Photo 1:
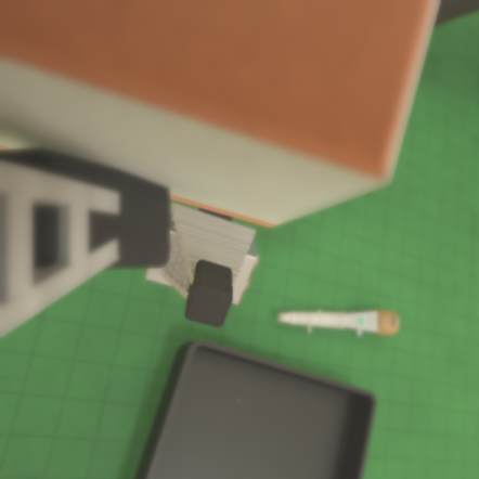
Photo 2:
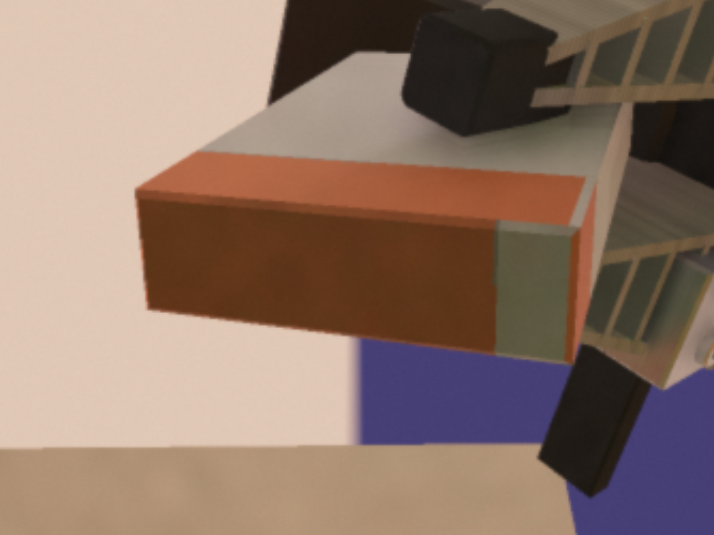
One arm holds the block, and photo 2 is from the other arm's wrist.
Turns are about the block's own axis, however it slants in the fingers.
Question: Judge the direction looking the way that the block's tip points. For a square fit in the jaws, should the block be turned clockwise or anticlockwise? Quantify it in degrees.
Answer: 15° anticlockwise

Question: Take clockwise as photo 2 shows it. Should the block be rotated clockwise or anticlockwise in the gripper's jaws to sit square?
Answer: clockwise
